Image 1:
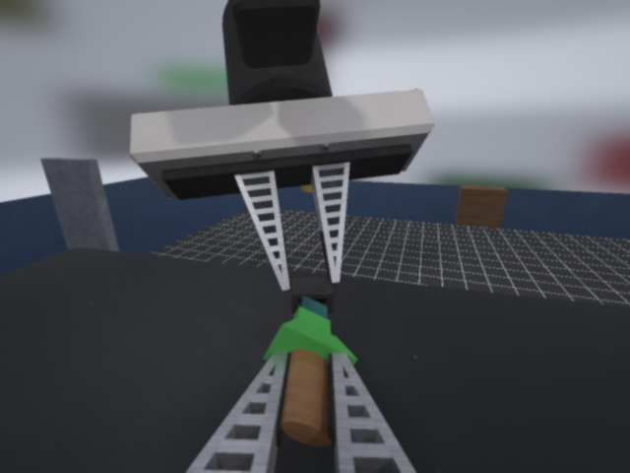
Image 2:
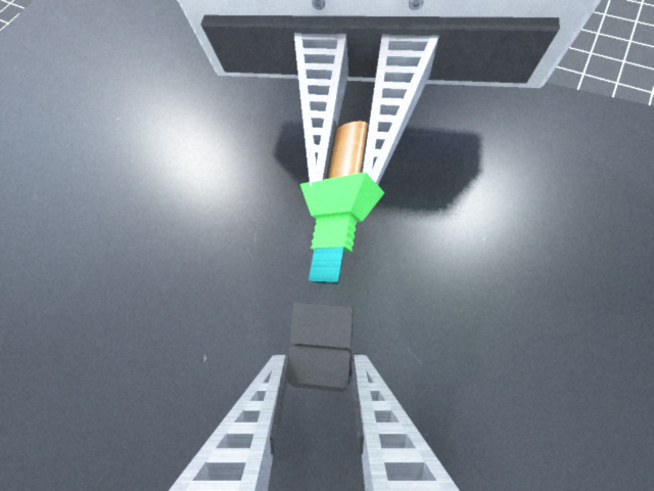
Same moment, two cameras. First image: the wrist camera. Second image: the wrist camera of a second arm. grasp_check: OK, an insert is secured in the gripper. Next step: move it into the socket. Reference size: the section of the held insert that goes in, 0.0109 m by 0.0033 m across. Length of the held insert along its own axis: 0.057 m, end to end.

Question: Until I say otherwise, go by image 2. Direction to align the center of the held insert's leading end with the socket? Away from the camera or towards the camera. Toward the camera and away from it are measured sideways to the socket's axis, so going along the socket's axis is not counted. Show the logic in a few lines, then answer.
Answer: Image 2: tip at [325, 282], socket at [324, 304]
Image 1: tip at [313, 303], socket at [312, 303]
Let g be the gap along the axis, d the offset away from image 2's camera, and s the offset to the right in image 2
s ≈ -0.2 mm
In image 2 it looks 6.6 mm out along the axis: 1.0 g + 0.01 d = 6.6
In image 1 it looks 0.0 mm out along the axis: 0.38 g + 0.93 d = 0.0
Solving: g = 6.6 mm, d = -2.7 mm
Answer: Away
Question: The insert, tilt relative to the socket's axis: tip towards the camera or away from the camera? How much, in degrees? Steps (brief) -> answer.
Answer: Tip at [325, 282]
50 mm back along its center line: [349, 143]
If it were straight, that would be at [336, 131]
The difference has a component of 9.7 px away from the camera
At about 1.49 px/mm, that's 9.7 / 1.49 = 6.5 mm
Its tail end leans asin(6.5 / 50) = 7° that way, so its tip points towards the camera
Answer: Towards, 7 deg
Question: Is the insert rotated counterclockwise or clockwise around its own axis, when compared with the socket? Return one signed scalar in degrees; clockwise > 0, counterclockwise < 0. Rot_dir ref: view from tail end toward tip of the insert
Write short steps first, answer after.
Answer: Across its tip, its midline runs from [312, 282] to [339, 283]
Matched to the socket, that would run from [309, 280] to [341, 285]
So it's rolled about 27° clockwise
Answer: 27
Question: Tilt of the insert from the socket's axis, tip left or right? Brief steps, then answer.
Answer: Tip at [325, 282]
50 mm back along its center line: [349, 143]
If it were straight, that would be at [336, 131]
The difference has a component of 14.2 px right
At about 2.92 px/mm, that's 14.2 / 2.92 = 4.9 mm
Its tail end leans asin(4.9 / 50) = 6° that way, so its tip points left
Answer: Left
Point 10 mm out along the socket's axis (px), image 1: [313, 313]
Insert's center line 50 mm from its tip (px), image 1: [307, 408]
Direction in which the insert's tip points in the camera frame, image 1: [0.02, -0.30, 0.95]
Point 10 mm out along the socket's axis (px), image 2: [326, 272]
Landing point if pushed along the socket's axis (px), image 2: [324, 304]
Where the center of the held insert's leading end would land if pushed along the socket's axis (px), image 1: [312, 297]
